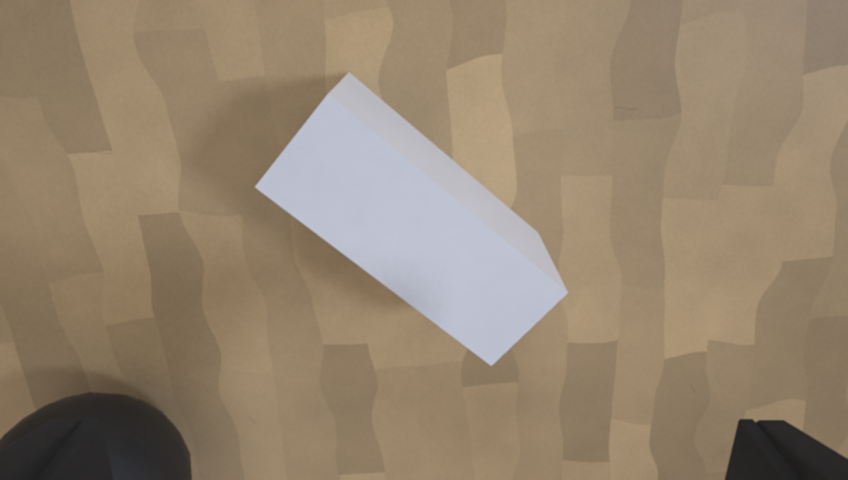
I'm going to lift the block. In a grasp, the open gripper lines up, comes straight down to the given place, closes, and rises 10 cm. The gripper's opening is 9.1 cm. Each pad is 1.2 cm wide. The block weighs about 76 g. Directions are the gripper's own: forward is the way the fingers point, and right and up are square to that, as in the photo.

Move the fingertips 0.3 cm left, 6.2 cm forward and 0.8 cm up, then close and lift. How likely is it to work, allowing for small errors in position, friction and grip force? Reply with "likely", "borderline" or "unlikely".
borderline

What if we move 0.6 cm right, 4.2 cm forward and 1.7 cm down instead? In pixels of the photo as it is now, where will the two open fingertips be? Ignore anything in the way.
(240, 382) and (651, 383)

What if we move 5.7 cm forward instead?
(224, 283) and (615, 284)
